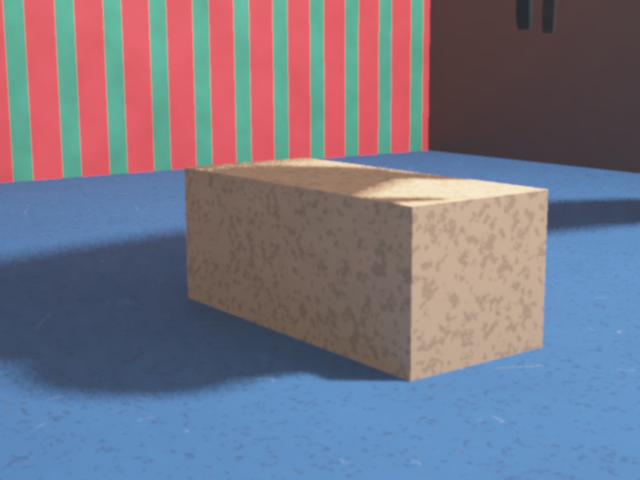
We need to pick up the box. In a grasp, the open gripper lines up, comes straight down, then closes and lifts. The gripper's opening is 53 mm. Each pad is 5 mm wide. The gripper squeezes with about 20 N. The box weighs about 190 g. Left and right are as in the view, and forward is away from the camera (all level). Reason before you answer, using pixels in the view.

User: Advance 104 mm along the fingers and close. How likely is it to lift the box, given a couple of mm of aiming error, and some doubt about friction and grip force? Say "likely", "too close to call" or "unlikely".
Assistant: Open fingertips: [517, 309] and [538, 280]
Their height above the table: 22 mm
Way in: clear.
The fingers overlap it by 43 mm from their tips.
They meet a corner or a slope.
That's too steep for friction to hold.
Answer: unlikely
